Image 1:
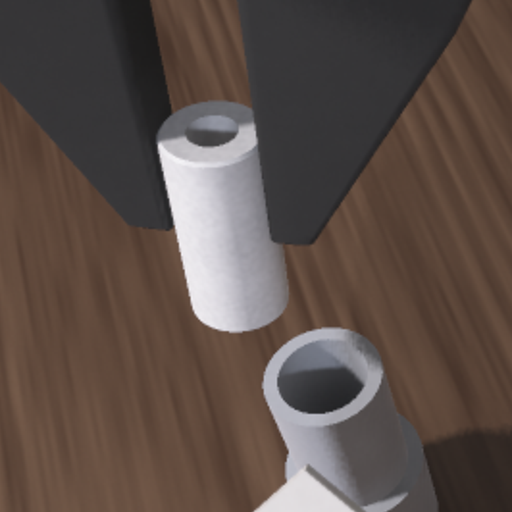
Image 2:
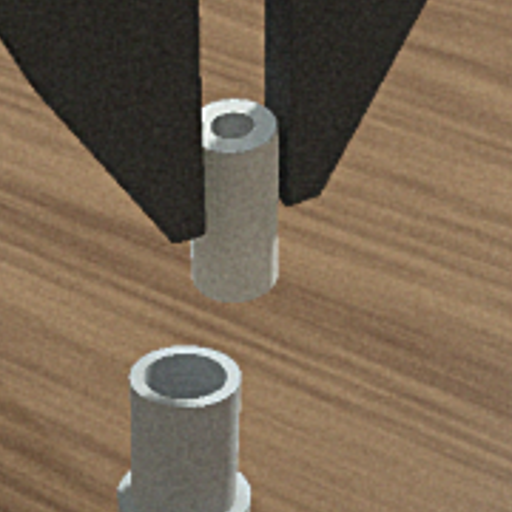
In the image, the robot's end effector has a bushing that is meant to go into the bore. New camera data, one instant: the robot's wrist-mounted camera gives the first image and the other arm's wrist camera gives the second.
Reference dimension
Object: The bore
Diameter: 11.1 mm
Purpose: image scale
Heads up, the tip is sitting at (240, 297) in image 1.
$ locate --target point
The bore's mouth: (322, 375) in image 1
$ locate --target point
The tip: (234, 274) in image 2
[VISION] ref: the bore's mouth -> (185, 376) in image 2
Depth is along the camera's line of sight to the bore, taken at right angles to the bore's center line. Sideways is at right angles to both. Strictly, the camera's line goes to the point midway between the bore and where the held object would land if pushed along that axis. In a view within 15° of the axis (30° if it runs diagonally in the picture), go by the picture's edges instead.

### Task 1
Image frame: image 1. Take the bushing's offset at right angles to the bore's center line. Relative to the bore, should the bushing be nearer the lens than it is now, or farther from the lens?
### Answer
Nearer
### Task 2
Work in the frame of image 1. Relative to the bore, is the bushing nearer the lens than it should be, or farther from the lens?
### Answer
Farther
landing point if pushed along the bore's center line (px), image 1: (271, 370)
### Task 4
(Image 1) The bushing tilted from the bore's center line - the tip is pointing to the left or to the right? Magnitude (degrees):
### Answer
left, 10°
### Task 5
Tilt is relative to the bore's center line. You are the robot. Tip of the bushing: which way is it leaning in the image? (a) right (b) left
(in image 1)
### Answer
b
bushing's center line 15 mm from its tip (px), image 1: (221, 189)
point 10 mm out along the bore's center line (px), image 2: (186, 309)
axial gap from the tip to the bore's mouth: 13.6 mm
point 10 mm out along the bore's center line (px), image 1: (303, 323)
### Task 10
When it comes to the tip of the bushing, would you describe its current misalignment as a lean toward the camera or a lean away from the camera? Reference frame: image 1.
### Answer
Toward
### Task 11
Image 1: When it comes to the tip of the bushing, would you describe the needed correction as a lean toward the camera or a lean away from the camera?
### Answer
Away
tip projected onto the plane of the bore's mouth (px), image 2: (231, 366)
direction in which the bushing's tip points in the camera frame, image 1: [0.00, 0.64, 0.77]
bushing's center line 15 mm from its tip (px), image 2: (233, 175)
